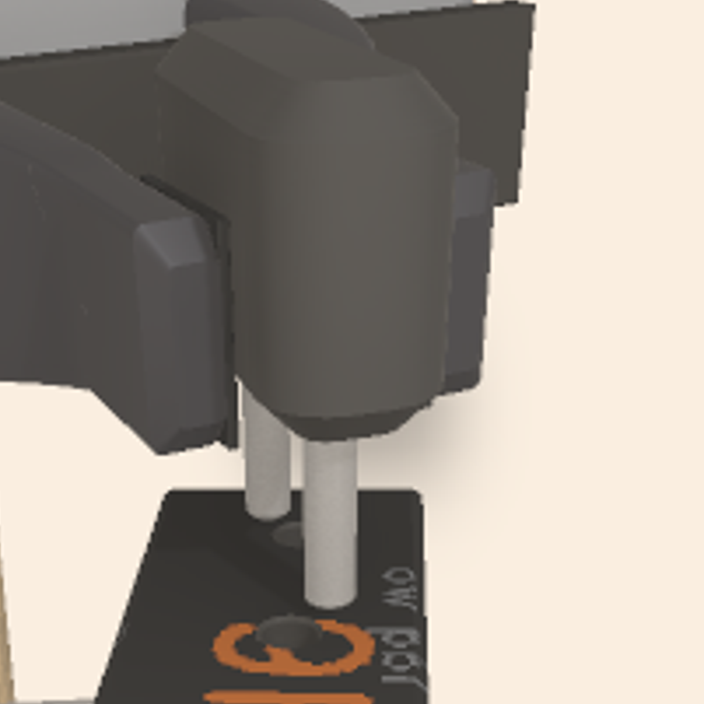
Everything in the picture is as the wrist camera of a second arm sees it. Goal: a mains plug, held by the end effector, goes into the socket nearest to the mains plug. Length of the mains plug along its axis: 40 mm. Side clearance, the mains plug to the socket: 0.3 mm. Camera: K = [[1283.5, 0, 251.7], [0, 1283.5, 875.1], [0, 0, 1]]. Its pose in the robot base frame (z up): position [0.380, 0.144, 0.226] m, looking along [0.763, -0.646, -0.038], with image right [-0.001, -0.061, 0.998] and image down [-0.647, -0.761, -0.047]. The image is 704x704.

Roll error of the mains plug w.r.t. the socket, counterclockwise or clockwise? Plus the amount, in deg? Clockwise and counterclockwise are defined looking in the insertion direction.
20.7° counterclockwise
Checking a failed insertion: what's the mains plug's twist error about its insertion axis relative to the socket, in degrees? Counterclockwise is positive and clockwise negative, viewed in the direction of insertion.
20.7°
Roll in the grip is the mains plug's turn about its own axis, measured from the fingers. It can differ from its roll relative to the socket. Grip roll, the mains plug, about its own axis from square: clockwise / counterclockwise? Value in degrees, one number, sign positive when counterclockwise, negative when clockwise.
-8.7
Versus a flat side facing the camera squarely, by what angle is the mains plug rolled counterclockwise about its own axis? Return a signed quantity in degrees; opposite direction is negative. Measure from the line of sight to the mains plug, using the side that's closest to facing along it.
16.8
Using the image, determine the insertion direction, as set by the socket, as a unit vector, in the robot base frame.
[-0.01, -1.00, -0.02]
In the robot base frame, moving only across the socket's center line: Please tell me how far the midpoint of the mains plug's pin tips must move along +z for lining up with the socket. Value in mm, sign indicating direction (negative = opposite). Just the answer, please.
-0.2
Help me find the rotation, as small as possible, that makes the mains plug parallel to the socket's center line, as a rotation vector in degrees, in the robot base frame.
[0, 0, 0]
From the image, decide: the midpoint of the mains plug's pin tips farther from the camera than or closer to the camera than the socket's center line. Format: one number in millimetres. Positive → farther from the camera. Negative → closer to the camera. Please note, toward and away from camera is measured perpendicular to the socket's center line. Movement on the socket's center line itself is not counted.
3.1
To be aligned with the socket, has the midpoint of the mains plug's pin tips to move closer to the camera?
yes
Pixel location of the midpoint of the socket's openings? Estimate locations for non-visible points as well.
(296, 580)
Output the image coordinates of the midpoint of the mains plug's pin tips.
(297, 553)
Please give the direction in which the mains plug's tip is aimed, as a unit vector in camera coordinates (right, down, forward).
[0.04, 0.77, 0.64]
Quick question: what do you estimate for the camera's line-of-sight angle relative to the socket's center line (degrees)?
63.0
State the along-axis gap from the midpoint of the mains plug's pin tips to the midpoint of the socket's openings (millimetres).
1.1
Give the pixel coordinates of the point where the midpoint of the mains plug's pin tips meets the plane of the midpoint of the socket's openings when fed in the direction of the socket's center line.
(297, 564)
